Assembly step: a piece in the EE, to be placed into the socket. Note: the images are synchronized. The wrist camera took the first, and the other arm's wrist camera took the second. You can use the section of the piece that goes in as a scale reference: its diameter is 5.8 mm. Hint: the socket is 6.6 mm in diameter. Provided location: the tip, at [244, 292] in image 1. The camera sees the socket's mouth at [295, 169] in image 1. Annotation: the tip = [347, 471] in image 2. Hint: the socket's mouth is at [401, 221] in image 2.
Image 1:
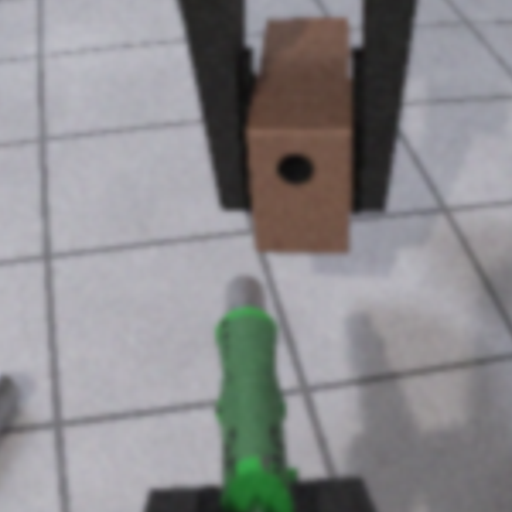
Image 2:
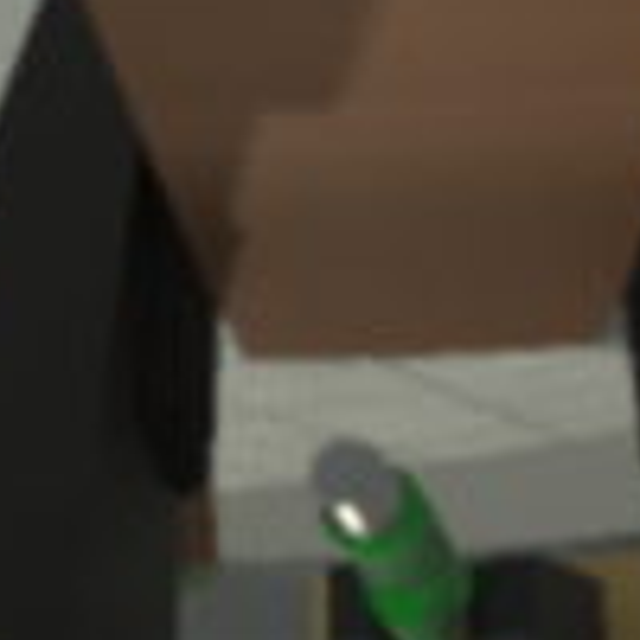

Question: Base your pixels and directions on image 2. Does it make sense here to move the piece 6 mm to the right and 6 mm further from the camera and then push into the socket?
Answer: Not yet. Tilt the piece's rear end 7° to the left and 9° further from the camera, pivoting on its tip. Then make that move, and push it straight in.
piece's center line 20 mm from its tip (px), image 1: [249, 384]
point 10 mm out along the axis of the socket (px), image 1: [292, 201]
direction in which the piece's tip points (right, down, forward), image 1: [-0.01, -0.54, 0.84]
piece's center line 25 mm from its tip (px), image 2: [401, 553]
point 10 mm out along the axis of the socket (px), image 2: [405, 274]
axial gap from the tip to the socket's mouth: 41 mm
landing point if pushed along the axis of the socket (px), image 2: [307, 340]
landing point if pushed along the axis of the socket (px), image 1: [265, 137]
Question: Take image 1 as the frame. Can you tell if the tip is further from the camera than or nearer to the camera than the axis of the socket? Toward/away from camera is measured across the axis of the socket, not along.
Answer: nearer
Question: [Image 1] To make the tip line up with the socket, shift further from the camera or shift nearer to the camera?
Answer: further
